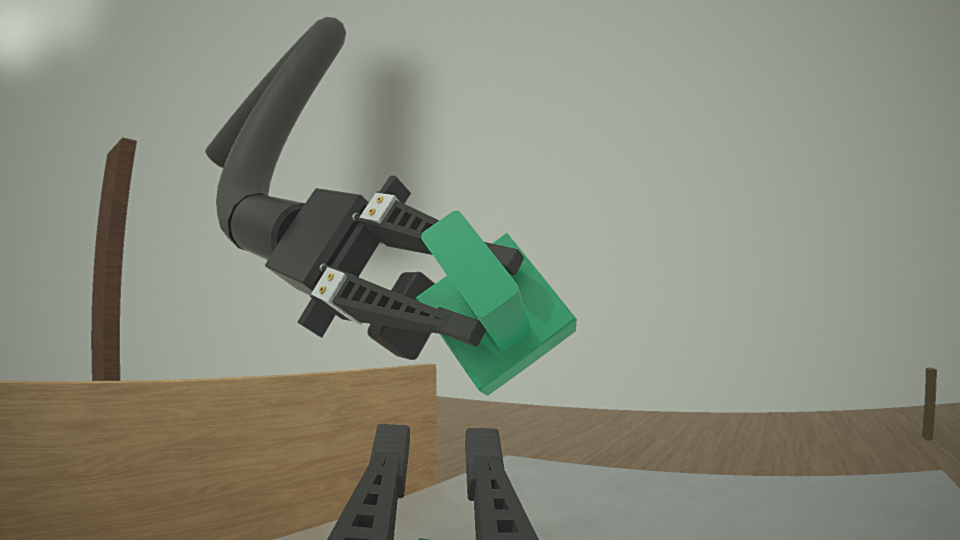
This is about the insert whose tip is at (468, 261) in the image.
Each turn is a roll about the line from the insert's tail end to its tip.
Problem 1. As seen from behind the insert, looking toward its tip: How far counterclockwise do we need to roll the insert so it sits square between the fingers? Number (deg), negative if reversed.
-28

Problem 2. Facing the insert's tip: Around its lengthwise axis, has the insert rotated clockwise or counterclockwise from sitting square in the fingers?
clockwise

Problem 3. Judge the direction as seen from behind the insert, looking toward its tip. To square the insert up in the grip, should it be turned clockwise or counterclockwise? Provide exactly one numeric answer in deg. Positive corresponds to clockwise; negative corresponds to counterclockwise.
28
